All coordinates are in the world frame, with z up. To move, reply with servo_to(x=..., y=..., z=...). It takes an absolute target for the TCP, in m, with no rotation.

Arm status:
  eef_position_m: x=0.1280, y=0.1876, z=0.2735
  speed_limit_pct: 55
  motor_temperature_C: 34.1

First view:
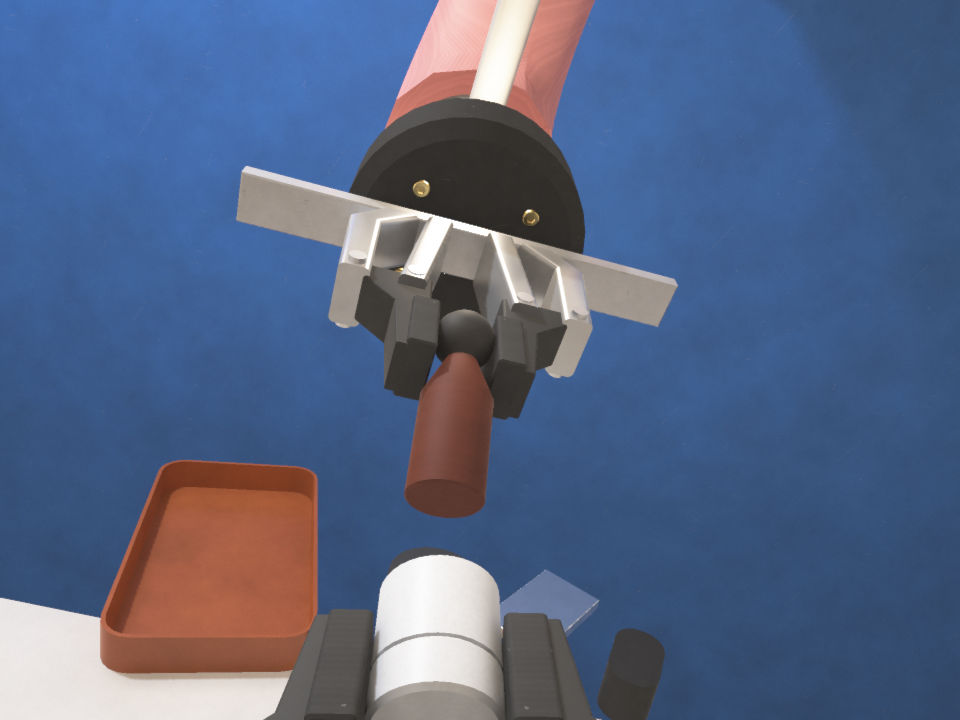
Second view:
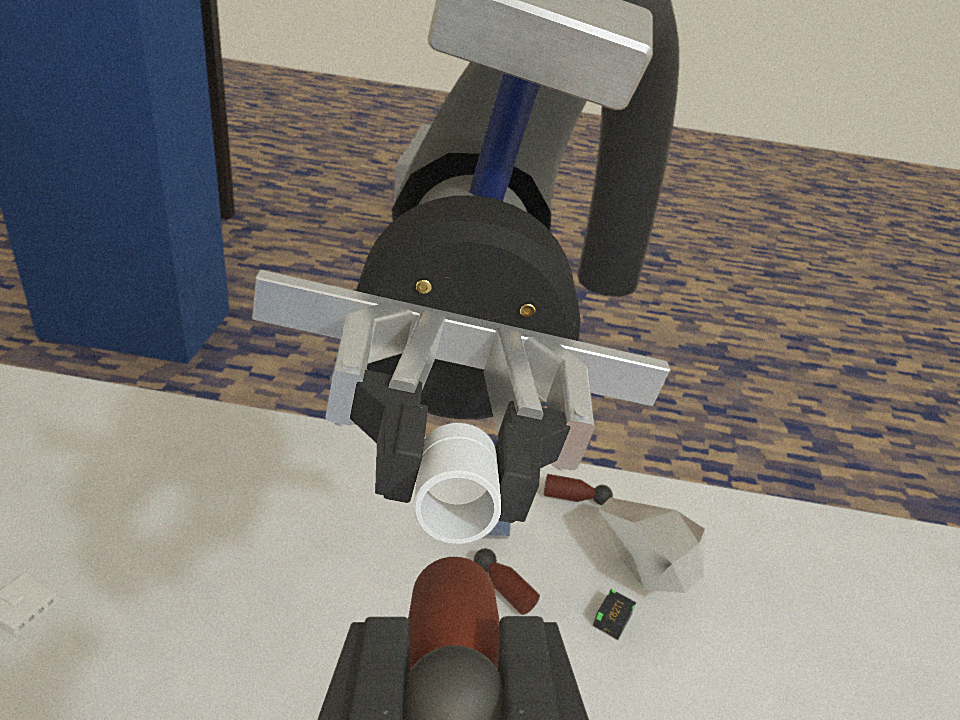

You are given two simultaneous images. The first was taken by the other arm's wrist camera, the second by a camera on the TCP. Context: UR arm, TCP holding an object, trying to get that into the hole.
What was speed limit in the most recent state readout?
55%
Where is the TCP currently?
x=0.1280, y=0.1876, z=0.2735
